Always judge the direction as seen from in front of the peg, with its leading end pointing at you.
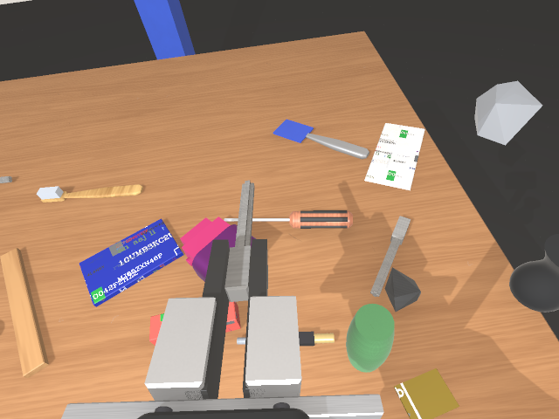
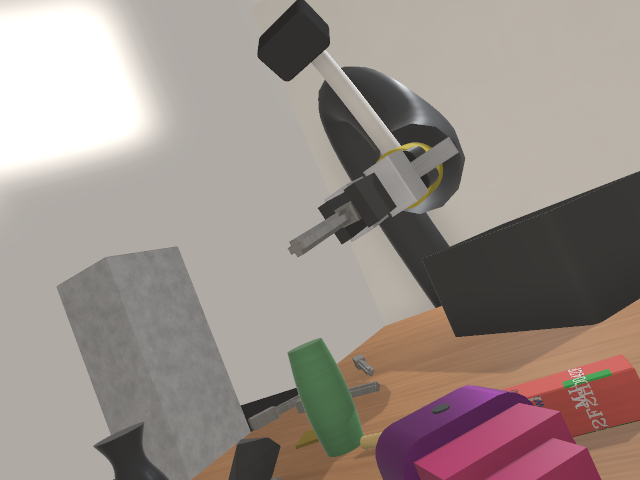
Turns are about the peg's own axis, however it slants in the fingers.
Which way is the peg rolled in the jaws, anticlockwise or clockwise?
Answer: clockwise
